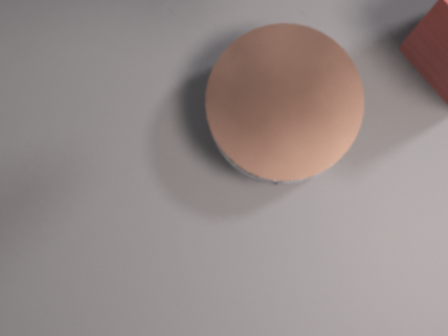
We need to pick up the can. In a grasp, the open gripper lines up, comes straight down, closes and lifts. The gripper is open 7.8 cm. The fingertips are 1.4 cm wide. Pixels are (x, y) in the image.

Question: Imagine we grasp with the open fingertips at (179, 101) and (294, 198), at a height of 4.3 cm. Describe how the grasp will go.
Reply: The fingers miss it, and close on air.
